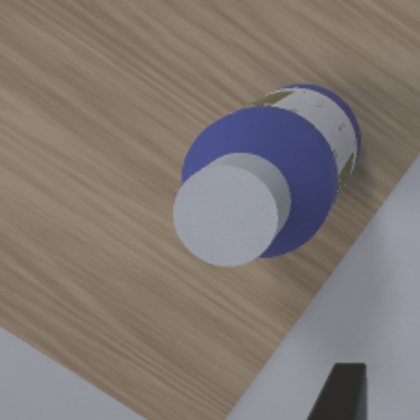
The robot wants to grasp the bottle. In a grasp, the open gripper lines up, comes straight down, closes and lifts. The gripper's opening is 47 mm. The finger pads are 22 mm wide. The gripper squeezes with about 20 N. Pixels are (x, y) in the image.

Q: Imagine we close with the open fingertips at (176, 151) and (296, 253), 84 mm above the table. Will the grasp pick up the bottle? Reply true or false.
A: true
